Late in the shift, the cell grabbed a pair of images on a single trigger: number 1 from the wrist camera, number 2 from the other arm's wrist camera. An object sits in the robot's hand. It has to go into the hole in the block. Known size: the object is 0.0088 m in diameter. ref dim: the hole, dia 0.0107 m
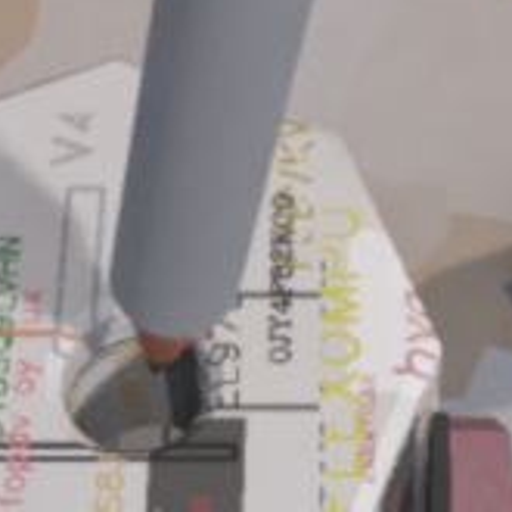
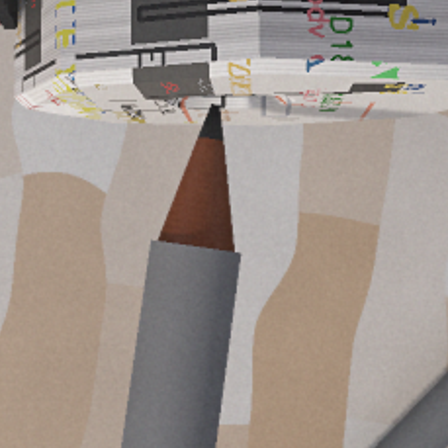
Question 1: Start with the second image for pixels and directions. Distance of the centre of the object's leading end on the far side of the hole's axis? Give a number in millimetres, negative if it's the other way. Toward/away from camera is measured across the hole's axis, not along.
0.3

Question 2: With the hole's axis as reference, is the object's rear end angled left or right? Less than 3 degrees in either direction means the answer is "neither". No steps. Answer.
left

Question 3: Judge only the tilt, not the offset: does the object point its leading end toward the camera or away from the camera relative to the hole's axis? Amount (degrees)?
0 degrees
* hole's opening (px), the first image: (134, 374)
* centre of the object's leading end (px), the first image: (155, 368)
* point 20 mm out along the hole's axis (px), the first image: (112, 233)
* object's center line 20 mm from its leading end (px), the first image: (184, 230)
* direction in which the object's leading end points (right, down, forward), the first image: [-0.15, 0.64, 0.76]
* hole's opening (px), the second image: (230, 101)
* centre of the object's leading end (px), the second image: (215, 104)
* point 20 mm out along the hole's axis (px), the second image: (235, 313)
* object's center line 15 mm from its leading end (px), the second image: (194, 259)
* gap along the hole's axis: 0.2 mm
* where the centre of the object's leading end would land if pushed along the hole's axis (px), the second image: (215, 102)
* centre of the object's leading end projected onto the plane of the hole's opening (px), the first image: (155, 370)
